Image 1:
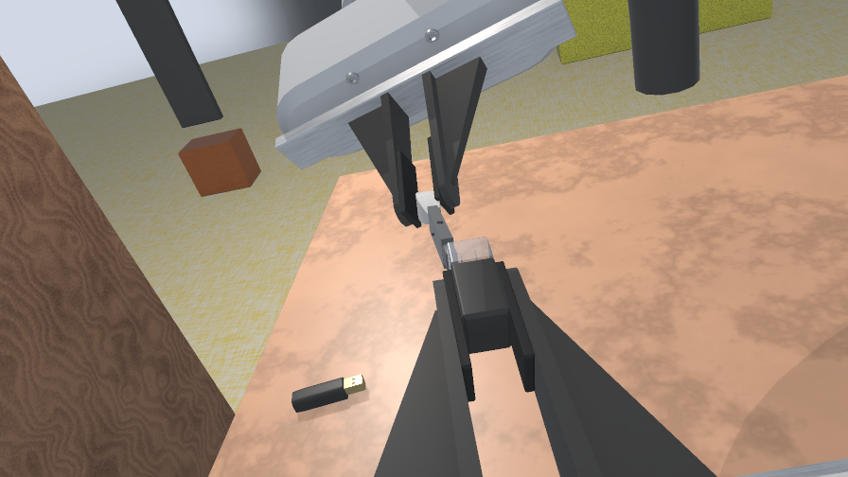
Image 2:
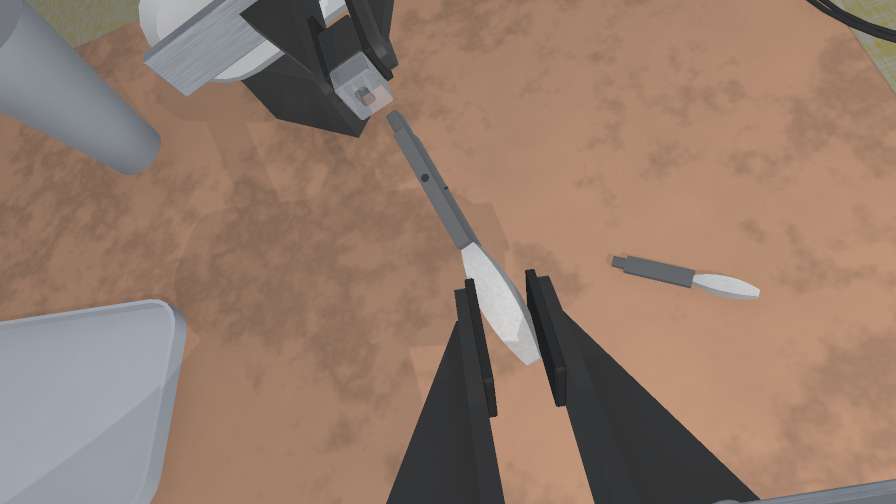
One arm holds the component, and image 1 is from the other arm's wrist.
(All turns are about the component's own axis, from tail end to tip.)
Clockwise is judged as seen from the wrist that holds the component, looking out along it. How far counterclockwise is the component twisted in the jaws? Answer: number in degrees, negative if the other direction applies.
22

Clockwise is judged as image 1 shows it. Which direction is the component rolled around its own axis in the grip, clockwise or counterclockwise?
Clockwise
